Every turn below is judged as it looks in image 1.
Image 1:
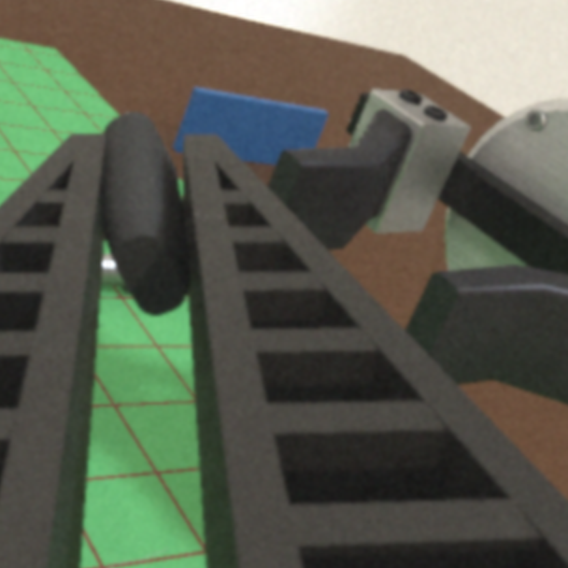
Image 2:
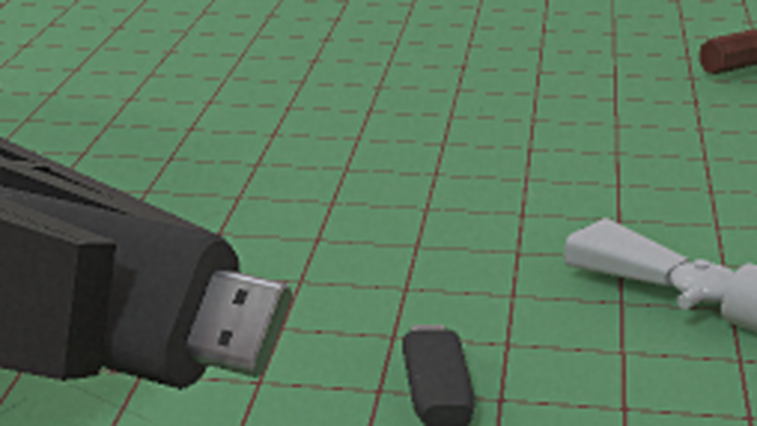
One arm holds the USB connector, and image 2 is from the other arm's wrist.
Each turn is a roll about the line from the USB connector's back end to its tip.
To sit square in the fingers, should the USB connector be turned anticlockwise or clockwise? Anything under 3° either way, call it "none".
clockwise
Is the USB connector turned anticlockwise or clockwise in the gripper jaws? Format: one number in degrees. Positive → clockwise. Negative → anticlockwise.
-25.5
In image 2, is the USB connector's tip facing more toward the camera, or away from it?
toward
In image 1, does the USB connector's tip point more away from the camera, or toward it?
away
